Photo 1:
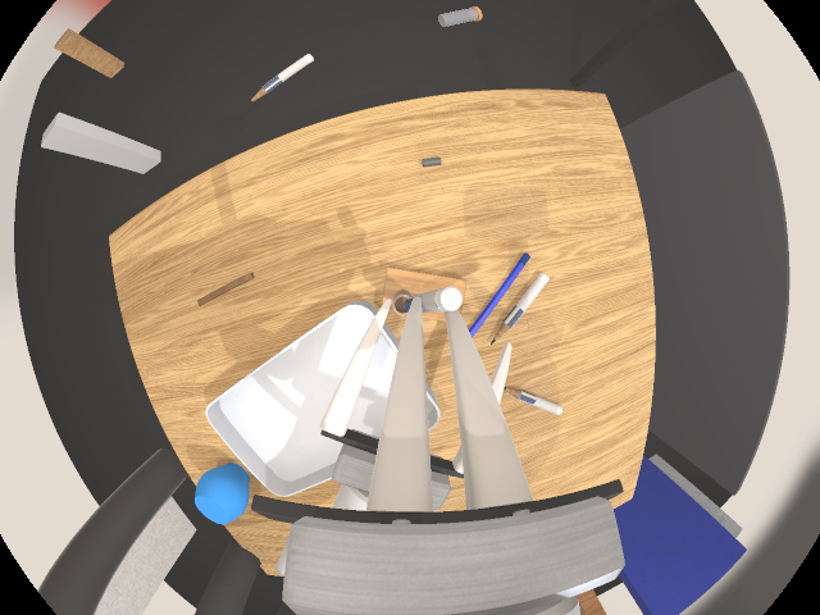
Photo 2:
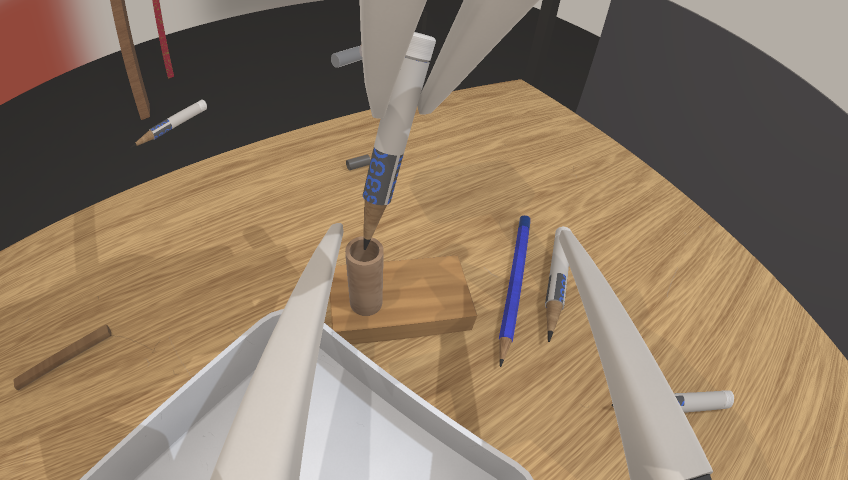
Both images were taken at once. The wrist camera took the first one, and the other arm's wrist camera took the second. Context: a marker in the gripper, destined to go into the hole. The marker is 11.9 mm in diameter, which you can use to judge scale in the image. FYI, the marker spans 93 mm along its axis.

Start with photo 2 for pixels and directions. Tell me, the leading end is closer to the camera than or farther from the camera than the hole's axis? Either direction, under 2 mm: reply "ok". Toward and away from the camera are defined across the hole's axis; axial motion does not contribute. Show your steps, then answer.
Leading end at (364,249), hole at (364,250)
Gap along the axis ≈ 1.2 mm
Pushed straight in, it lands at (364,251)
Its miss has a component of 0.8 px closer to the camera
Scale that way ≈ 1.71 px/mm
Offset = 0.8 / 1.71 = 0.5 mm
So: ok
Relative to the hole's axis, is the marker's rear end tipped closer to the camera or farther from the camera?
Farther
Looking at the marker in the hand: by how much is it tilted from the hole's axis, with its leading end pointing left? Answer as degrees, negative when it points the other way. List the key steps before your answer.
Leading end at (364,249)
50 mm back along its center line: (390,142)
If it were straight, that would be at (363,155)
The difference has a component of 28.2 px right
At about 2.73 px/mm, that's 28.2 / 2.73 = 10.3 mm
Its rear end leans asin(10.3 / 50) = 12° that way, so its leading end points left
So: 12
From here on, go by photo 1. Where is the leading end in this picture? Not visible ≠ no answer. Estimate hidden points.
(403,305)
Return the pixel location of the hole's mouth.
(403,305)
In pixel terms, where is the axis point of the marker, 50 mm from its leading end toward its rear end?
(423,302)
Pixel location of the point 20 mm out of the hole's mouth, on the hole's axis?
(403,309)
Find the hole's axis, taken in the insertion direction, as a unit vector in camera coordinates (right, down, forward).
[-0.03, -0.15, 0.99]
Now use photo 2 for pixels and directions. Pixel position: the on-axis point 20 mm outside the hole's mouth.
(363,217)
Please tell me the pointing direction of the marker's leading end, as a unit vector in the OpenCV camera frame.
[-0.27, 0.82, 0.51]
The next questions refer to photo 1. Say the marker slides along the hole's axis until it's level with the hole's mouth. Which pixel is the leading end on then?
(403,305)
